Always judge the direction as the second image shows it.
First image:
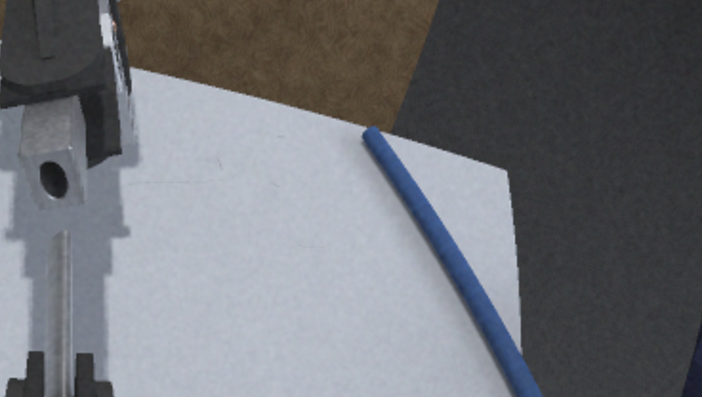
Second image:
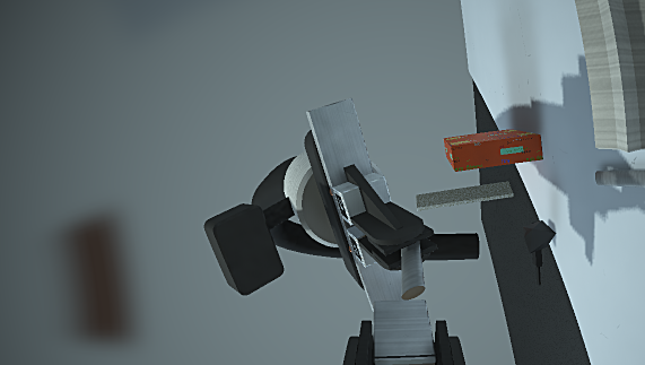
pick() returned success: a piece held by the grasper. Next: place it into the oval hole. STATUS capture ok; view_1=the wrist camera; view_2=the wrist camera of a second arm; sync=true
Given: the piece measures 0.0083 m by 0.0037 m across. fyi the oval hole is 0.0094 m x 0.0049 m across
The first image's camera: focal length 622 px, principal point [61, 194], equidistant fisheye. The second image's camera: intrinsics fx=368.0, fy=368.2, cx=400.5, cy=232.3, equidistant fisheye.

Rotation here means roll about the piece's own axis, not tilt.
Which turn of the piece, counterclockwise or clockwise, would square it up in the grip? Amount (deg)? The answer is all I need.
16° clockwise
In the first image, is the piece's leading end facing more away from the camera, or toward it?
away
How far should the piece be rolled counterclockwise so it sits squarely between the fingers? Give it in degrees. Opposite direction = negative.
-16
